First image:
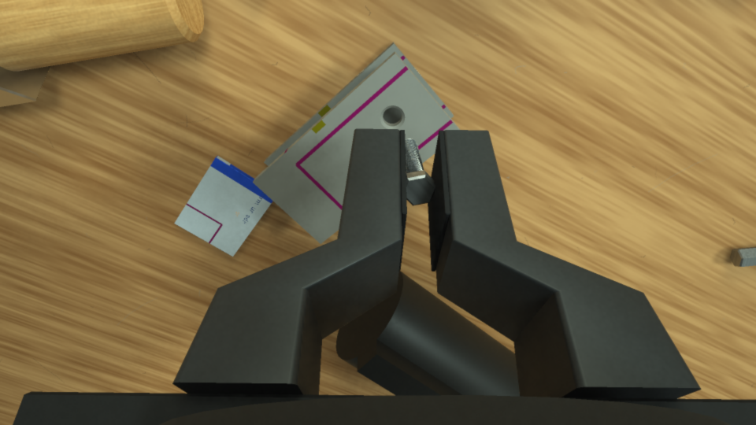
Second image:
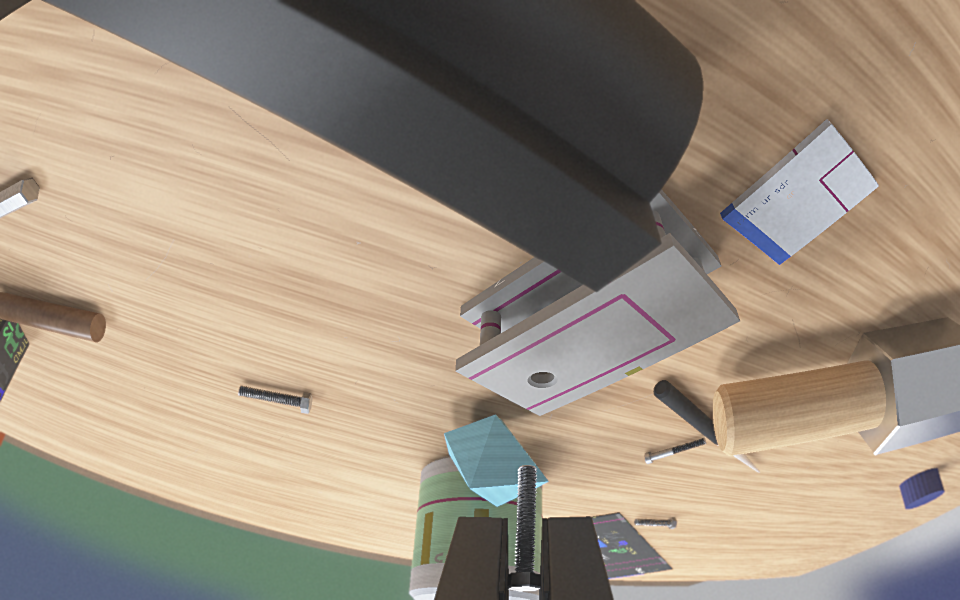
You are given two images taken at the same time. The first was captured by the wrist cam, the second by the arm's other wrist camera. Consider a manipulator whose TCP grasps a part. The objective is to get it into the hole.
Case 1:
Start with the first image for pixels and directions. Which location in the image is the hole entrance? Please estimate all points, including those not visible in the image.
x=392, y=117
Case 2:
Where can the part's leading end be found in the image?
x=409, y=145
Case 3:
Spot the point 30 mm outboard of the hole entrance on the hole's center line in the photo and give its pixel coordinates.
x=395, y=156
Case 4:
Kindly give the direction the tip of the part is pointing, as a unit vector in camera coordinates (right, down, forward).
[-0.02, -0.47, 0.88]
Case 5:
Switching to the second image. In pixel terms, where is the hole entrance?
x=542, y=380
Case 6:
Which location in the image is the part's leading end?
x=527, y=468
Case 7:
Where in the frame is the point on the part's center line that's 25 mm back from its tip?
x=524, y=583
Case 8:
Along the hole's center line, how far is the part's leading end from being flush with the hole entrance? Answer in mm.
22.3 mm
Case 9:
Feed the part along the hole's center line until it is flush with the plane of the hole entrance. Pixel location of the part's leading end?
x=527, y=379
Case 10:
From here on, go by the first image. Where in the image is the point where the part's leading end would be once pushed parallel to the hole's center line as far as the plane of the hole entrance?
x=405, y=118
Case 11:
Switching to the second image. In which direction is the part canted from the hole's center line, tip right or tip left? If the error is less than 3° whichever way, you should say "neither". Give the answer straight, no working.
neither
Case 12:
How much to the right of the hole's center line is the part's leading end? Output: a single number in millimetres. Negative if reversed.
-3.6
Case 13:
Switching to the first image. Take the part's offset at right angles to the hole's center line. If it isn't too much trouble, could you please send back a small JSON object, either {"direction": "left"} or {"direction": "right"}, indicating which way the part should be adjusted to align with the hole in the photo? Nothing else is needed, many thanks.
{"direction": "left"}
